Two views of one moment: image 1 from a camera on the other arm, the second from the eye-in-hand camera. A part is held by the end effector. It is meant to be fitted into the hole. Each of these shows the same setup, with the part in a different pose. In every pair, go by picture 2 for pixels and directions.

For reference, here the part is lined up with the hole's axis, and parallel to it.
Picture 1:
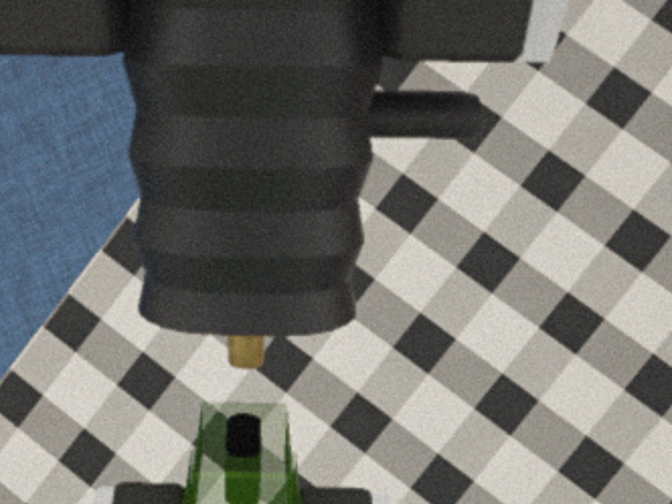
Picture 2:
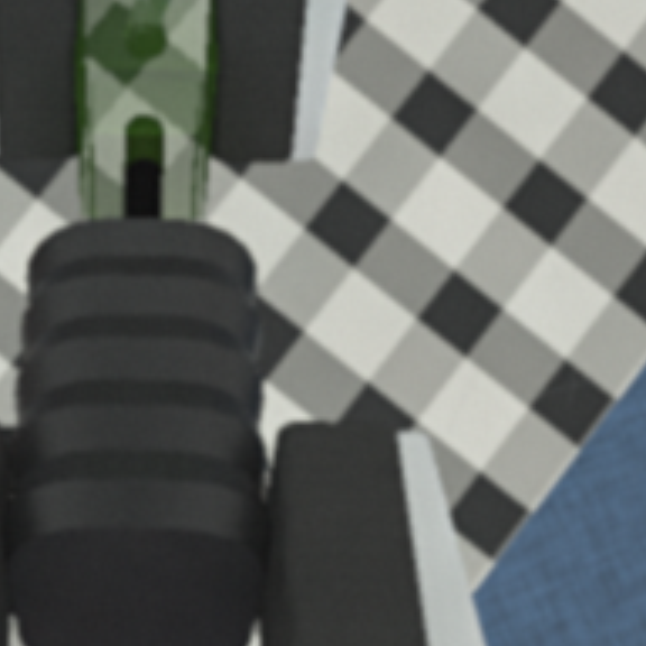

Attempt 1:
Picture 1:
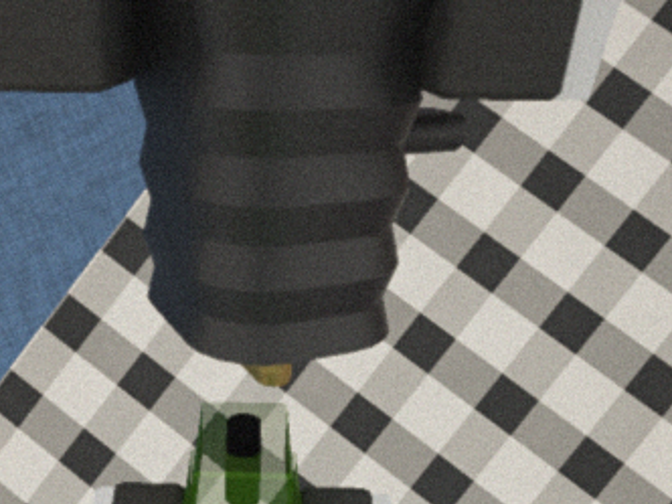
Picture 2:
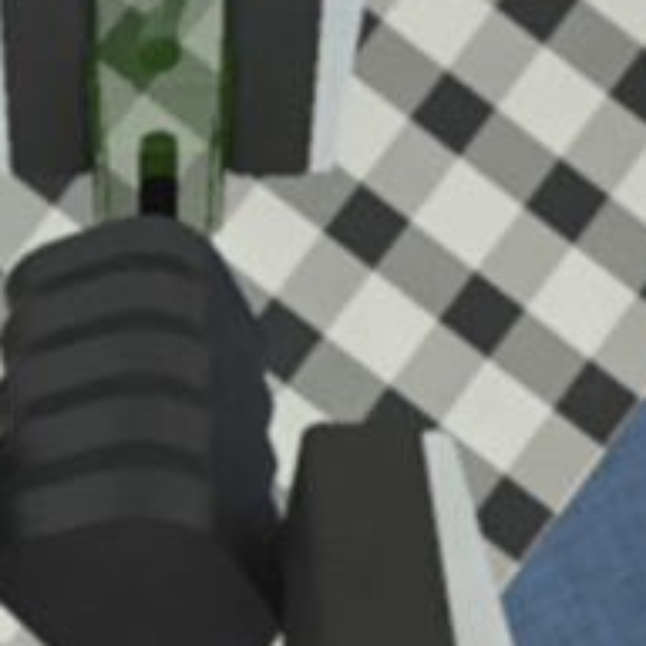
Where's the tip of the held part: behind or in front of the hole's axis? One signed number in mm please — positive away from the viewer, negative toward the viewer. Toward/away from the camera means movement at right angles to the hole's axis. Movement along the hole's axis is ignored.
0.7
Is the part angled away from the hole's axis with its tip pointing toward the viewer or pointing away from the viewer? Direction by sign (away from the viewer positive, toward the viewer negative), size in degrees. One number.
2
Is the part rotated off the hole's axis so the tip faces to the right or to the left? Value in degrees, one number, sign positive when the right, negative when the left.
0
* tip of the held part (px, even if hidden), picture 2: [141, 277]
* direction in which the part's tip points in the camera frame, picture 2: [0.03, -0.79, 0.62]

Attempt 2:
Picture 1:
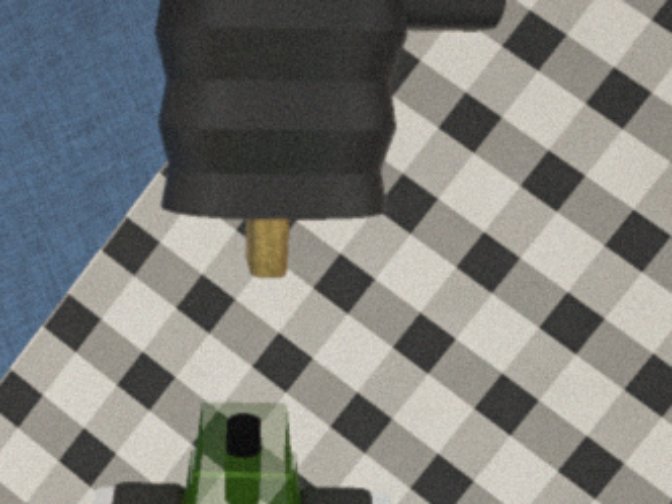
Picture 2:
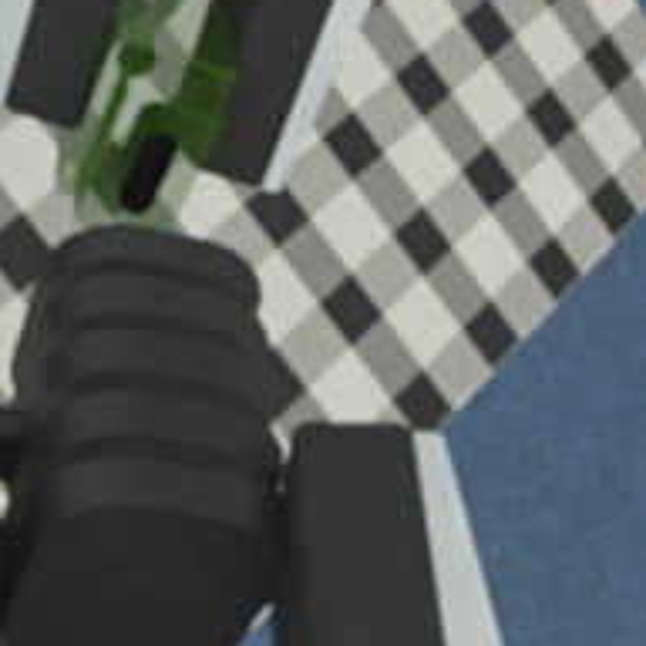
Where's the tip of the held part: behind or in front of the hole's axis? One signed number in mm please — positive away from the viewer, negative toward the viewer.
1.3
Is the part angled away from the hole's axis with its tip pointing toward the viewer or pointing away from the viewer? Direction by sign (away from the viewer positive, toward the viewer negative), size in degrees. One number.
-3
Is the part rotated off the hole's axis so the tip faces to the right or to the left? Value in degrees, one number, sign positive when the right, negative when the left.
1
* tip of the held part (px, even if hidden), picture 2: [130, 292]
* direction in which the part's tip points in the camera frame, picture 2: [0.00, -0.75, 0.67]

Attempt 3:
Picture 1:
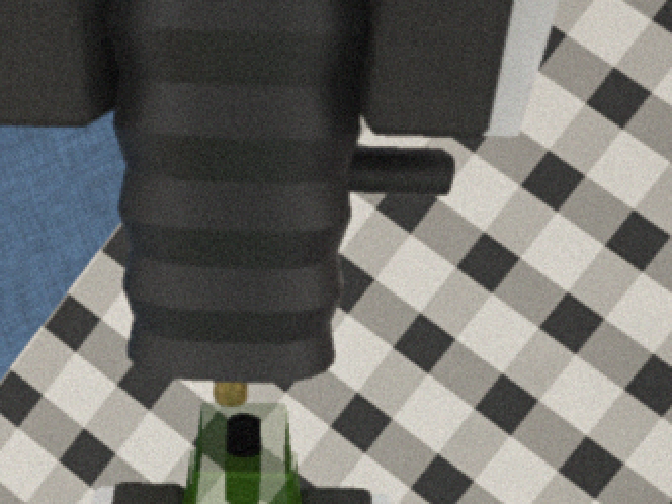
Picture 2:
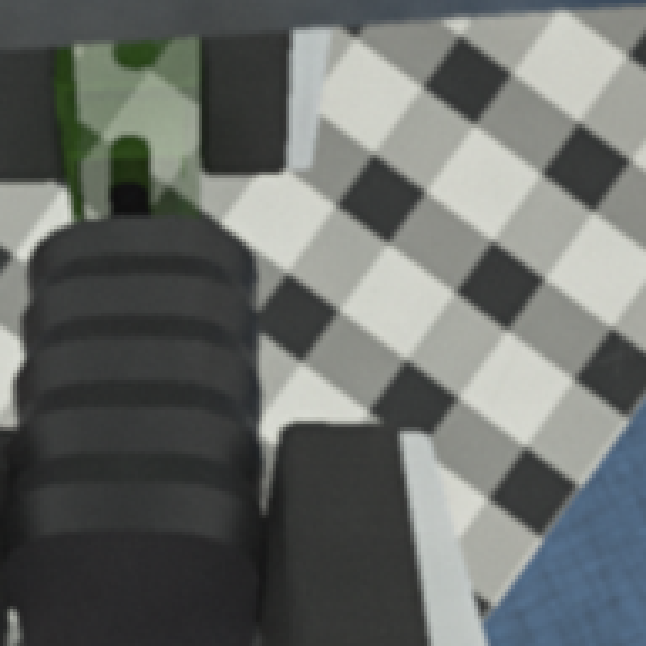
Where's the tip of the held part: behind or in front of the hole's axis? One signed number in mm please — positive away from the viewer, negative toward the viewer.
0.3
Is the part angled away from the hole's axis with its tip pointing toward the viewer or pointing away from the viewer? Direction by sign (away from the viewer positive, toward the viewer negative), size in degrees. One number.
1
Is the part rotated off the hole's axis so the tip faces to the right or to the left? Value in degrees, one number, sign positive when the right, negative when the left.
1
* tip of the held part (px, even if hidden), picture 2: [145, 267]
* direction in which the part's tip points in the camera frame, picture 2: [0.05, -0.81, 0.58]

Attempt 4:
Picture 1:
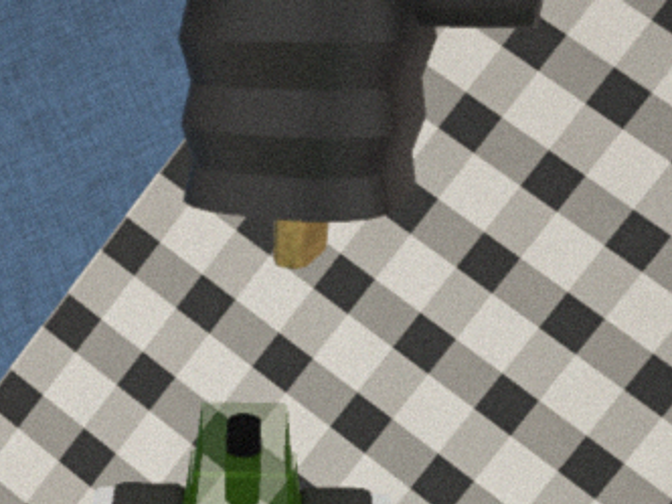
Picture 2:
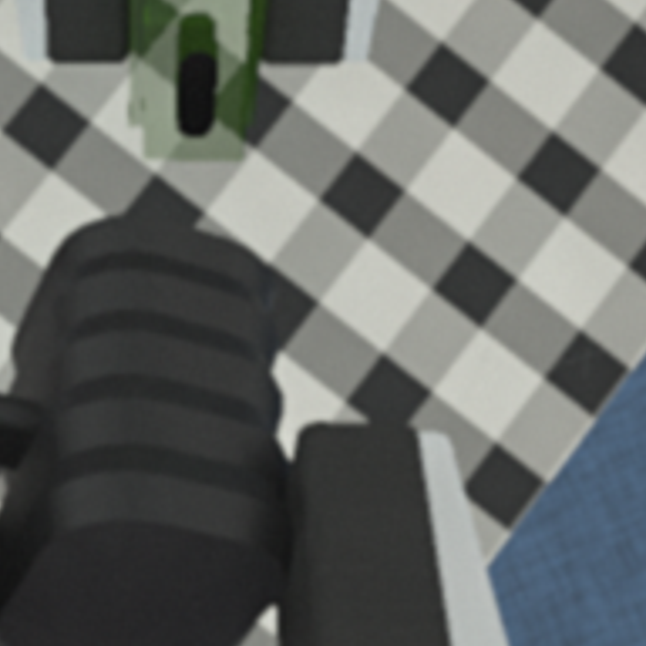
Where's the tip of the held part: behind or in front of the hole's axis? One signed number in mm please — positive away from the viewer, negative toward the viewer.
6.1
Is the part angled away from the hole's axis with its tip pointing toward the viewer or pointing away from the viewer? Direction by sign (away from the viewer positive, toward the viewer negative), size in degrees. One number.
0
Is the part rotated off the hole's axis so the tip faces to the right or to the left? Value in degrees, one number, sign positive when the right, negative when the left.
0
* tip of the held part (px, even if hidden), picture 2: [137, 274]
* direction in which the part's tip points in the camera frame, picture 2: [0.02, -0.80, 0.60]
